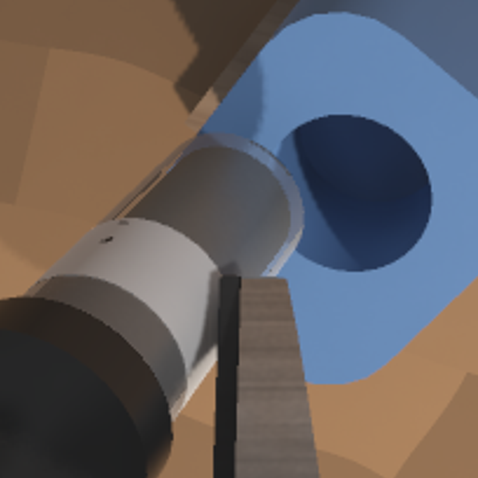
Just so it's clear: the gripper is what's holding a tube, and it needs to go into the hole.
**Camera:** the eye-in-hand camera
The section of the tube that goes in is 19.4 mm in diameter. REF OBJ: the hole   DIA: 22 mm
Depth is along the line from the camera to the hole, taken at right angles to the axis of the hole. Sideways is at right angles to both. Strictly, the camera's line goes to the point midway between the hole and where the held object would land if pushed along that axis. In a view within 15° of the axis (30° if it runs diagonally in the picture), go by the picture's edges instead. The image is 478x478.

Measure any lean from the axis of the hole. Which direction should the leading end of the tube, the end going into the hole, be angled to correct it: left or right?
left

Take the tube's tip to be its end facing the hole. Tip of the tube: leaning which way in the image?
Right

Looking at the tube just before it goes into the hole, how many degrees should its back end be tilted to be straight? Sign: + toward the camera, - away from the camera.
+4°

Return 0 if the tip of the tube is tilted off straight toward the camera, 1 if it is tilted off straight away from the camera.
0

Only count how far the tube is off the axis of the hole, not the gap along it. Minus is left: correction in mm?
12.4 mm
